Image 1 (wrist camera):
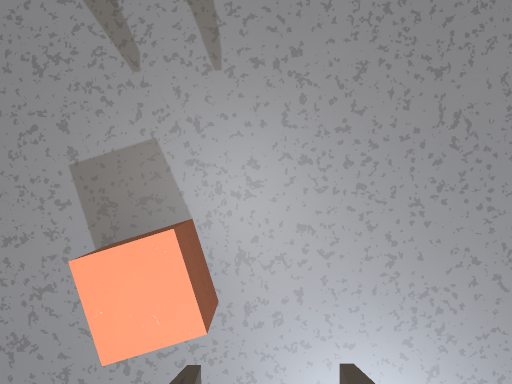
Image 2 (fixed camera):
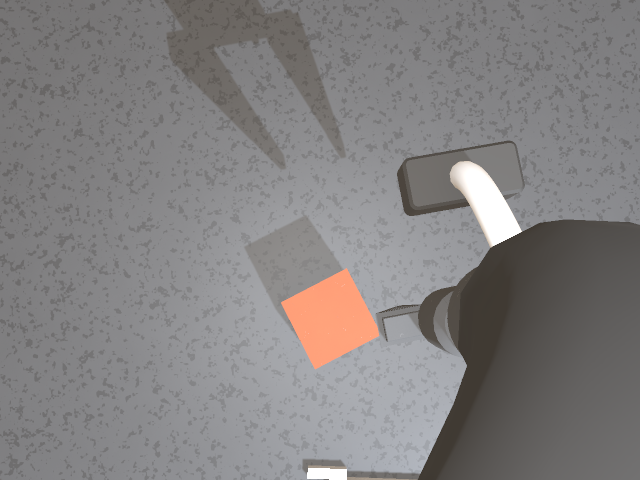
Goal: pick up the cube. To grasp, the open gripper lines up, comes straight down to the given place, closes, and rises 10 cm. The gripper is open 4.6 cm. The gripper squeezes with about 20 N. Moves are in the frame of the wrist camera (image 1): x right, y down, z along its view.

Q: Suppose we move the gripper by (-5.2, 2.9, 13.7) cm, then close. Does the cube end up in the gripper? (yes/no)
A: no

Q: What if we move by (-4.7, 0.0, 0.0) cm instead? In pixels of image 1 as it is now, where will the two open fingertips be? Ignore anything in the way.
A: (61, 382) and (199, 381)

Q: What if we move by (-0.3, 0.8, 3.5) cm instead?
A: (206, 361) and (315, 360)

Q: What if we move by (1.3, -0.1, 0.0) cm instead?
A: (241, 380) and (380, 379)

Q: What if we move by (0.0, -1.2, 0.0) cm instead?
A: (201, 345) and (339, 344)

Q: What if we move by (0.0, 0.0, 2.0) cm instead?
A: (208, 356) and (328, 355)

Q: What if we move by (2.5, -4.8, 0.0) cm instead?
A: (276, 238) and (415, 236)

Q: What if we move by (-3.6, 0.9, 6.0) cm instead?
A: (143, 341) and (238, 340)
